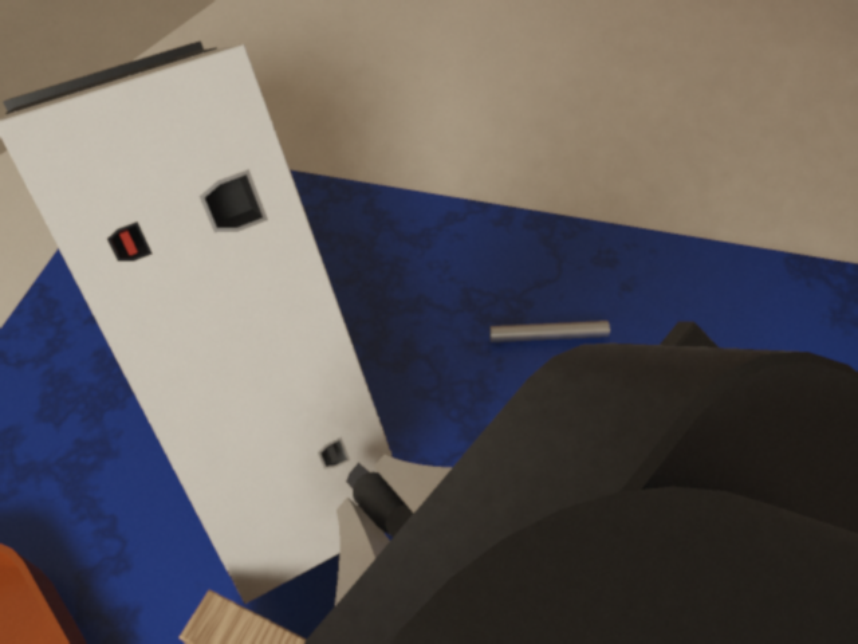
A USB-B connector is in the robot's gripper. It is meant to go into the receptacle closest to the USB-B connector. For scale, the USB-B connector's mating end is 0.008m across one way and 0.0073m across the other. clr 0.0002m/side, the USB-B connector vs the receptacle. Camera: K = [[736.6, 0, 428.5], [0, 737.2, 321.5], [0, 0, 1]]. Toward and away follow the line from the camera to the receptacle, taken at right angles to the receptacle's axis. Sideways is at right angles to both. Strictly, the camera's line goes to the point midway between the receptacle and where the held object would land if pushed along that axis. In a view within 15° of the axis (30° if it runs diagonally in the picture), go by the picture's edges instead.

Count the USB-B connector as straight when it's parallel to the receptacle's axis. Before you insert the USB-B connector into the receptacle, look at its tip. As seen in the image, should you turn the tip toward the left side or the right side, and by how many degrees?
The right side, 4.5 degrees
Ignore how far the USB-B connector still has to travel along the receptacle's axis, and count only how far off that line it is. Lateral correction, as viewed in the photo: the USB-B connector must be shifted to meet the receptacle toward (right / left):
Left
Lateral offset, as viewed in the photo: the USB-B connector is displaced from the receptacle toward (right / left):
Right
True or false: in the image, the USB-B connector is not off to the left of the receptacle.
True
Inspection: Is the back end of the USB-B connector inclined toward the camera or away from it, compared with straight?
The back end is inclined 4.2° toward the camera.
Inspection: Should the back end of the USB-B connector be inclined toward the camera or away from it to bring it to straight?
The back end should be inclined 4.2° away from the camera.
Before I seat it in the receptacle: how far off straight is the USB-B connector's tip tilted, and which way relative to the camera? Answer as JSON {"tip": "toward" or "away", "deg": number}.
{"tip": "away", "deg": 4.2}
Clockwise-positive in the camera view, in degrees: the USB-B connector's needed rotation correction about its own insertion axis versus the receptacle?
23.7°
